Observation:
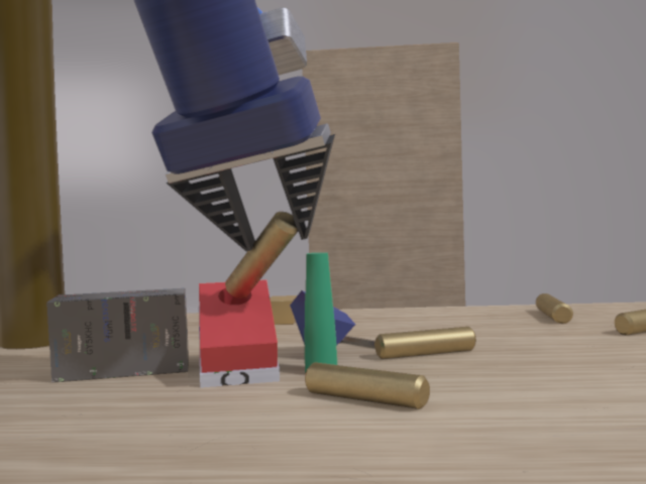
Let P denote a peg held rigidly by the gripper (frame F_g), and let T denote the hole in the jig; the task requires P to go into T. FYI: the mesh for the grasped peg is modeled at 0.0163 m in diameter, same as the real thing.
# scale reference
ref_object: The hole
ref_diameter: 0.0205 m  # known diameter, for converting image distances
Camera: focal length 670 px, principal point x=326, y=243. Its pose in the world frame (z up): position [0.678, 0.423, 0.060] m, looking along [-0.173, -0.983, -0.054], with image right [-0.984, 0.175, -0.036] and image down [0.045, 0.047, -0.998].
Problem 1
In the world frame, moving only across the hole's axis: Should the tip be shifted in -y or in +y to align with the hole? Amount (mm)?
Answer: -y, 0.7 mm
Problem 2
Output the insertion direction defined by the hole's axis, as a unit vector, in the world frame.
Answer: [0.00, -0.47, -0.88]
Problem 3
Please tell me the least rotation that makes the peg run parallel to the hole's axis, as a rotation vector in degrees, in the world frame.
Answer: [16, 23, -12]
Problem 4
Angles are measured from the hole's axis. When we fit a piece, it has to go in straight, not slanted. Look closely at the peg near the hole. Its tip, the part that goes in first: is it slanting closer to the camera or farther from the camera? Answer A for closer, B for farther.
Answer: B
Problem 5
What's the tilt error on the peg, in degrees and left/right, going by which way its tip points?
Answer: 26° left
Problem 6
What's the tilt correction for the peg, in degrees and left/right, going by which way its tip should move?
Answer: 26° right
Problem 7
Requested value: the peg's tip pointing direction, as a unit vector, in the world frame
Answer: [0.43, -0.64, -0.63]
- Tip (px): x=235, y=289
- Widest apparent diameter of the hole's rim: 33 px
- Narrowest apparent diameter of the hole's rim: 19 px
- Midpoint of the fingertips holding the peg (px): x=278, y=241
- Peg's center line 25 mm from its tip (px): x=254, y=264
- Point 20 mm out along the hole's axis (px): x=234, y=268
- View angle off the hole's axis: 55°
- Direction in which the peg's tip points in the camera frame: [-0.52, 0.62, 0.59]
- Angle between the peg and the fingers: 51°
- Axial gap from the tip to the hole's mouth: 5.0 mm
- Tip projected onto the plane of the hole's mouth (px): x=236, y=296
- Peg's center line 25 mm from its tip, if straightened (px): x=235, y=254
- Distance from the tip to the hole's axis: 1.0 mm
